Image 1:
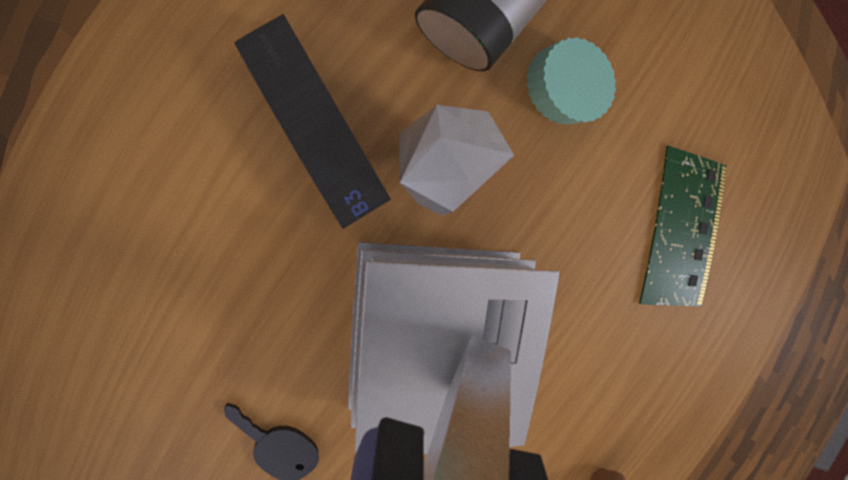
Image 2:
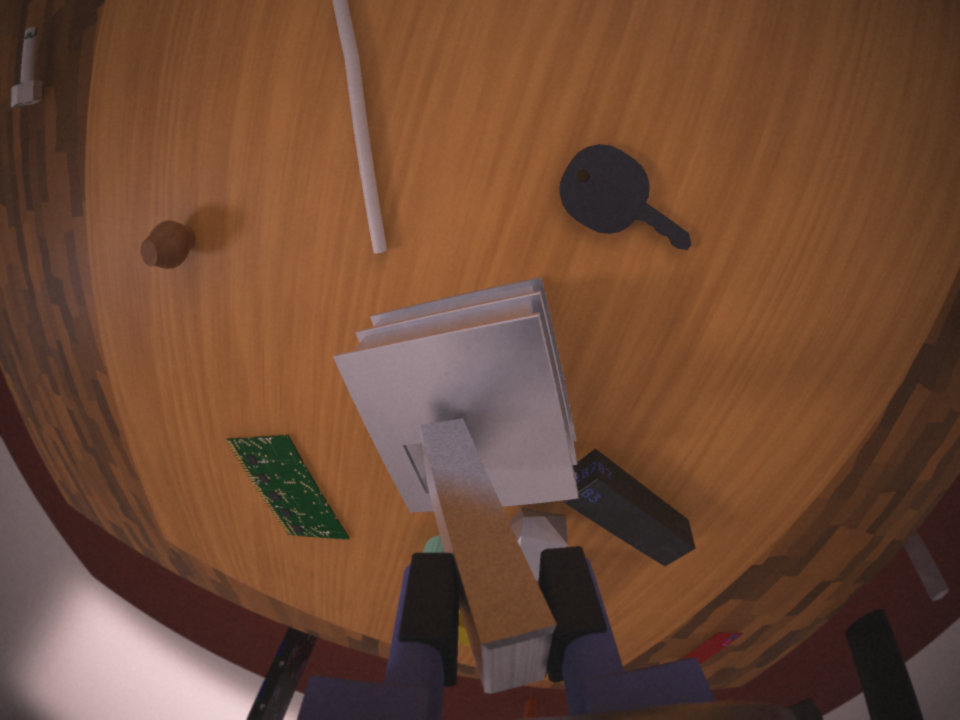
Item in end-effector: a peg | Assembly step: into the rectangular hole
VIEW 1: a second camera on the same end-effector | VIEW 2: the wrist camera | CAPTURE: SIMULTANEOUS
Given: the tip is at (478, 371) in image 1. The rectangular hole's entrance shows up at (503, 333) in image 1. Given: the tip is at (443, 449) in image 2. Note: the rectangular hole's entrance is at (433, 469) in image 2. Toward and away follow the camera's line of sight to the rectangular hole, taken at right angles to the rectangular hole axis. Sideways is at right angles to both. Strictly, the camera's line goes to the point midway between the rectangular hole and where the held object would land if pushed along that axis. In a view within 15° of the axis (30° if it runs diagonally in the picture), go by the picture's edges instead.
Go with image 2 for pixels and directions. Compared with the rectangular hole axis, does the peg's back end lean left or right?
right

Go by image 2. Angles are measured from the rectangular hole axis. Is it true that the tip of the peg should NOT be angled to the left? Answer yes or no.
yes

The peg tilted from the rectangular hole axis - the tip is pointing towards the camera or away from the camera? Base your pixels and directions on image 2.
away

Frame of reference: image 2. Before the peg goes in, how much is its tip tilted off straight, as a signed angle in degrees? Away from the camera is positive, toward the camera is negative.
+13°

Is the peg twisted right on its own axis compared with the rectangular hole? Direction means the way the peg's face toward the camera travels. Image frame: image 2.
yes

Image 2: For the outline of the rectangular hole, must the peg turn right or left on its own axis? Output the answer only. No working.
left

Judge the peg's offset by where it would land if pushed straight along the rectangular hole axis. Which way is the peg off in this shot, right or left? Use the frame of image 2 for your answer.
It's off to the right.

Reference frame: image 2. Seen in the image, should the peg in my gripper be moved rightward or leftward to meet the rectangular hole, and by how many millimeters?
Leftward, 1.1 mm

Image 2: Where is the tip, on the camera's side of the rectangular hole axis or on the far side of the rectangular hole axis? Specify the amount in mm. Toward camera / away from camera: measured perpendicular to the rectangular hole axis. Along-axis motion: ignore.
camera's side, 14.5 mm

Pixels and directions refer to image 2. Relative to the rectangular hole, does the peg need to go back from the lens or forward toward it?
Back from the lens, 14.5 mm.
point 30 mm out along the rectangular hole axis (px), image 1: (544, 371)
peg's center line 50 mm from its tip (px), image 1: (461, 459)
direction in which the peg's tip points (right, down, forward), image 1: [0.17, -0.12, 0.98]
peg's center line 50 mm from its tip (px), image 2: (483, 568)
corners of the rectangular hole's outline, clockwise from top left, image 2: (402, 445), (442, 440), (463, 491), (426, 493)
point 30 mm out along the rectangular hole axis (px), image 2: (410, 535)
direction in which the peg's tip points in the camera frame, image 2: [-0.24, -0.36, 0.90]
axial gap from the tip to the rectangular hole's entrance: 4.7 mm
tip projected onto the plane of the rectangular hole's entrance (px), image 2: (446, 440)
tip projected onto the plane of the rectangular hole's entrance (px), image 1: (473, 365)

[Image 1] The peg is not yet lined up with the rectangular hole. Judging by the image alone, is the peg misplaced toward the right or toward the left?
Toward the left
